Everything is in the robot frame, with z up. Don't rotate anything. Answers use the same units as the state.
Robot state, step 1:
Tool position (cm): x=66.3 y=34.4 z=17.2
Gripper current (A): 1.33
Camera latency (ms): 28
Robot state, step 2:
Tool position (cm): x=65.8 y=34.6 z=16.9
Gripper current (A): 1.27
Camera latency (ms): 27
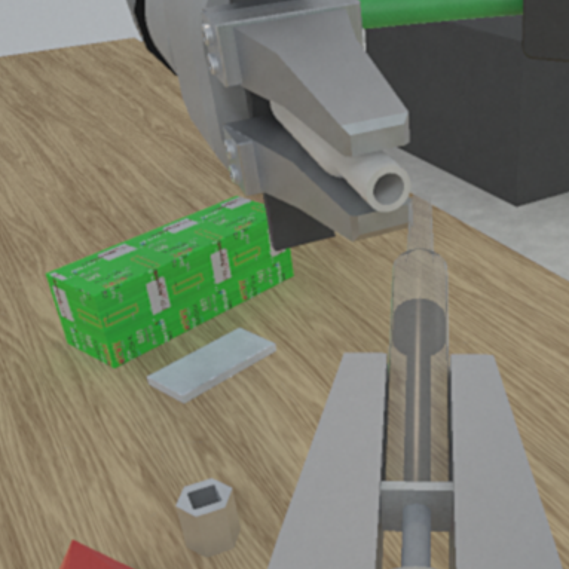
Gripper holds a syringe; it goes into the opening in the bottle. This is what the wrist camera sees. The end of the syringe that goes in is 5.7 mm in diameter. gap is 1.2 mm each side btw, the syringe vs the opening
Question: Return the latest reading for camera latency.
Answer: 27 ms
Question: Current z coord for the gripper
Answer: 16.9 cm
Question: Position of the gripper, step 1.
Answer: x=66.3 y=34.4 z=17.2
